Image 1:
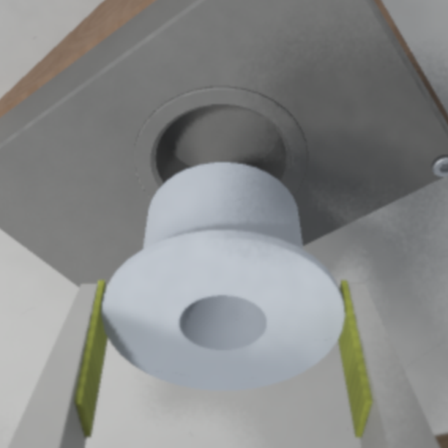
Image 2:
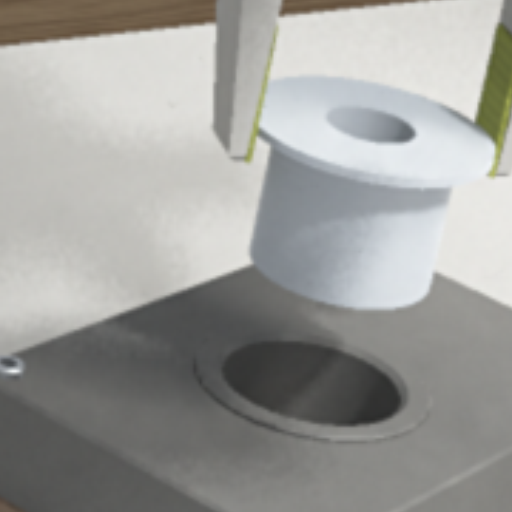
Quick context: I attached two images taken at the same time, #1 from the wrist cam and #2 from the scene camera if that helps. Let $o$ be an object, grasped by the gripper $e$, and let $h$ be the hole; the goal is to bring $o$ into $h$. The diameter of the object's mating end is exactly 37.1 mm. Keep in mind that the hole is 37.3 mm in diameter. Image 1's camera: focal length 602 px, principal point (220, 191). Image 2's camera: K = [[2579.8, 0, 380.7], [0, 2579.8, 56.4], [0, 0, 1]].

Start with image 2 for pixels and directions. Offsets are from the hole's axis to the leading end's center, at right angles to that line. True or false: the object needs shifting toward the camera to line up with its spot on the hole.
False
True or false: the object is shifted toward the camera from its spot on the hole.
True
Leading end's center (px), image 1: (223, 222)
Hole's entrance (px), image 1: (221, 164)
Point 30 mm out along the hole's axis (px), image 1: (221, 239)
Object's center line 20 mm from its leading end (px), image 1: (223, 283)
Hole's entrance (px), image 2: (313, 377)
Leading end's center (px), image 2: (339, 266)
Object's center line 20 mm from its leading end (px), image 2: (359, 175)
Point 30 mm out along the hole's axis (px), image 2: (341, 245)
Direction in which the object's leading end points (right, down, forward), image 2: [-0.20, 0.92, 0.33]
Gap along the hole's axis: 26.5 mm
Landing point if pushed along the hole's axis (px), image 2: (314, 383)
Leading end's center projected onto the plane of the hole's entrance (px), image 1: (222, 157)
